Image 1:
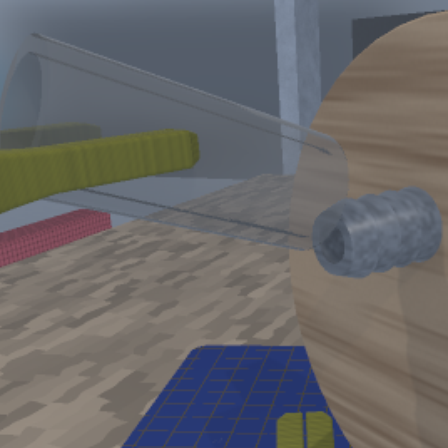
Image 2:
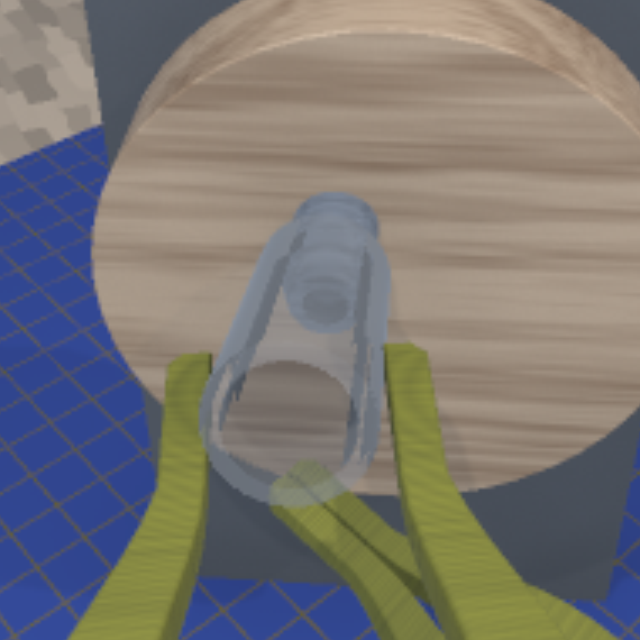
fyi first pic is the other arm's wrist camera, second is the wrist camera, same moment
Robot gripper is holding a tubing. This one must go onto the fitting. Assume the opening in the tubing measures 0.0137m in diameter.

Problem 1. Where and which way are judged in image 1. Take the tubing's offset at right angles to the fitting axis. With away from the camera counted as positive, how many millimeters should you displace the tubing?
2.6 mm
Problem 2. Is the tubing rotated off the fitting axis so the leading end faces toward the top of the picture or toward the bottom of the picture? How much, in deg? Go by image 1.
Down, 18.8 deg
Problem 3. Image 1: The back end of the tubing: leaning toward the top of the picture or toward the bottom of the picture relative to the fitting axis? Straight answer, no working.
Up
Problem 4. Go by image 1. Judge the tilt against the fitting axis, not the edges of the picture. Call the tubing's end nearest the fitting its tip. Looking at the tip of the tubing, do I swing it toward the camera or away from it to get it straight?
Toward
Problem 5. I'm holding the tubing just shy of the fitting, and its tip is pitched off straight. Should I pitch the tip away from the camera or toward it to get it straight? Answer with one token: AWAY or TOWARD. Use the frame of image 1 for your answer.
TOWARD
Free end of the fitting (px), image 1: [331, 243]
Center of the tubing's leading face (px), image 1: [309, 192]
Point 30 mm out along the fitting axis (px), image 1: [156, 283]
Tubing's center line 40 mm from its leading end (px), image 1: [40, 119]
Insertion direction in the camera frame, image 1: [0.79, -0.24, 0.57]
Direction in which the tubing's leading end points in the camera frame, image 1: [0.75, 0.09, 0.66]
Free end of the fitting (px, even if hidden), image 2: [325, 306]
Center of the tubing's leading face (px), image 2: [323, 277]
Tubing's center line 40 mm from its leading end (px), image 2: [291, 414]
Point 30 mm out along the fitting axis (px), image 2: [303, 473]
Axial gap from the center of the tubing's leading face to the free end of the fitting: 0.40 cm
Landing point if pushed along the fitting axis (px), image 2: [326, 258]
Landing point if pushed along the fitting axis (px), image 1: [330, 189]
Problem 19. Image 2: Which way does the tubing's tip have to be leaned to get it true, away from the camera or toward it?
Toward
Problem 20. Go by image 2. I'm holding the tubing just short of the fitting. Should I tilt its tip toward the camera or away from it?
Toward the camera.
